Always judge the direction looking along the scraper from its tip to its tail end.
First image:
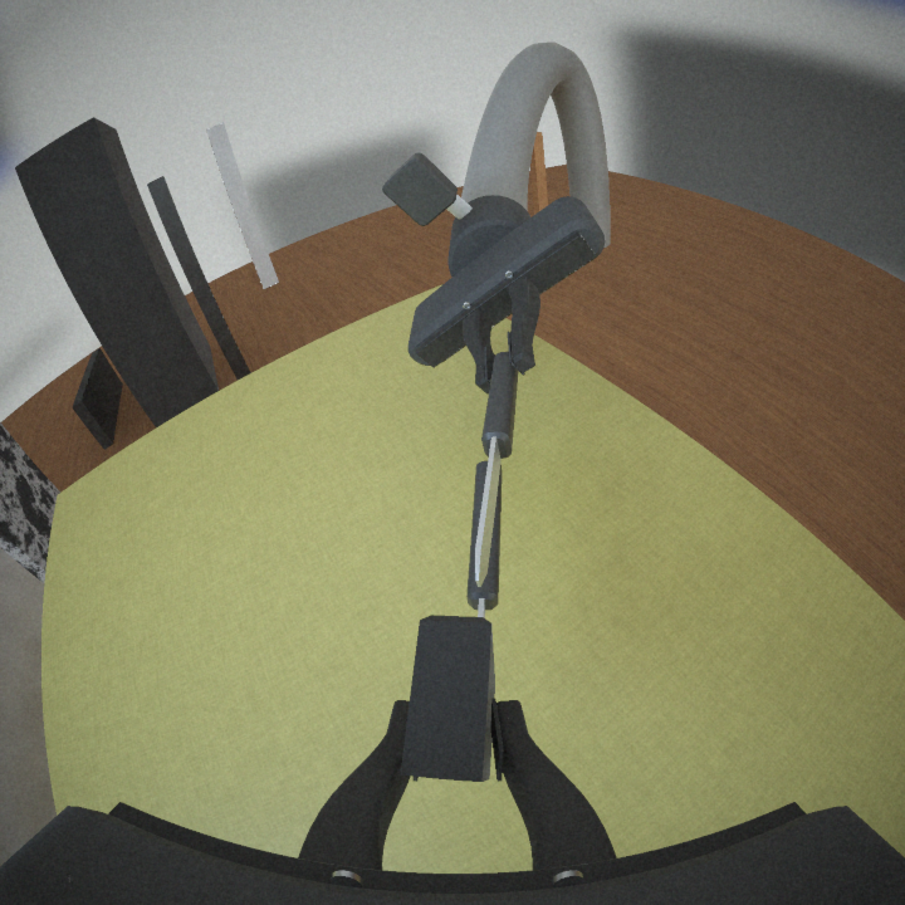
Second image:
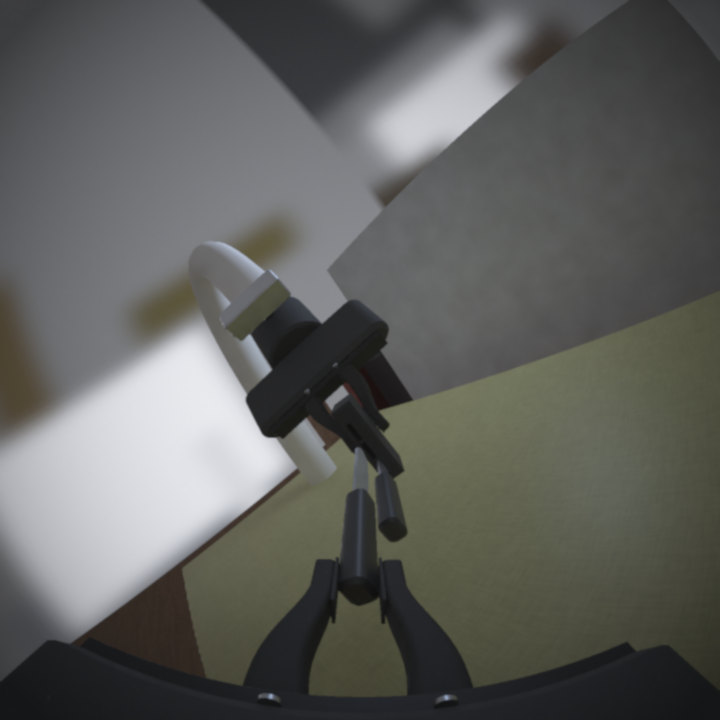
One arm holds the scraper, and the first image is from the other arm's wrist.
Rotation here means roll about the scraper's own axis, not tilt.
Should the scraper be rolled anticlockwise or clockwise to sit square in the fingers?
Anticlockwise
